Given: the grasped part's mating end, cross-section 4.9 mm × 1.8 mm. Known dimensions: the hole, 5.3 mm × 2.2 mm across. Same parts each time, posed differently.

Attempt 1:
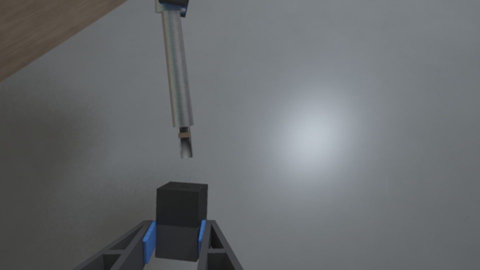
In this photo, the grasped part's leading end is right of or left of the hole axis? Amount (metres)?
right, 0.0011 m
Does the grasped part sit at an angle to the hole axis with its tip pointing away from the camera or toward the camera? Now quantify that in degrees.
away, 8°
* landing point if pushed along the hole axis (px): (186, 186)

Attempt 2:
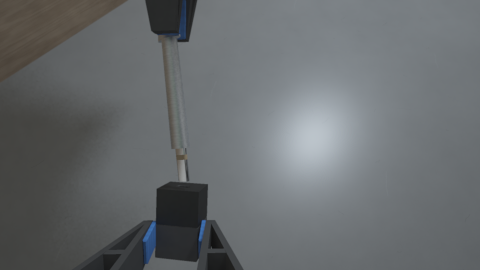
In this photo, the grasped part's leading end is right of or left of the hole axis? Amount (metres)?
right, 0.0002 m
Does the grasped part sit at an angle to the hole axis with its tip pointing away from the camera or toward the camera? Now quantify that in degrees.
toward, 3°
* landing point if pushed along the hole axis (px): (184, 189)
